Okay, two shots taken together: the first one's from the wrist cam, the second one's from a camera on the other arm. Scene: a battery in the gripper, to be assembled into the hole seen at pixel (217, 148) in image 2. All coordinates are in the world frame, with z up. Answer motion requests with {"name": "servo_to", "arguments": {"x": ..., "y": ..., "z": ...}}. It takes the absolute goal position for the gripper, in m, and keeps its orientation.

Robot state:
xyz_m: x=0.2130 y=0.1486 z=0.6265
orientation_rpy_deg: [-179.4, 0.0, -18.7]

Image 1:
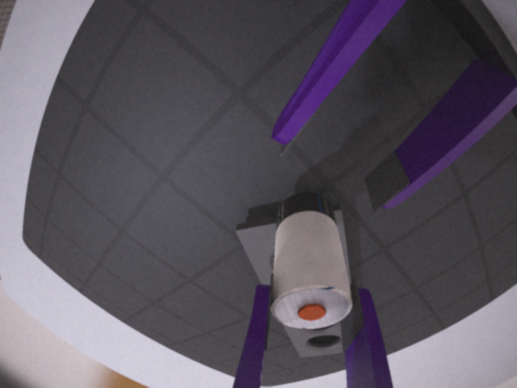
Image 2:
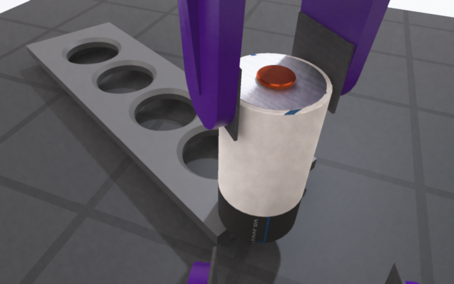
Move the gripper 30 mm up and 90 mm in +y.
{"name": "servo_to", "arguments": {"x": 0.2130, "y": 0.2386, "z": 0.6565}}
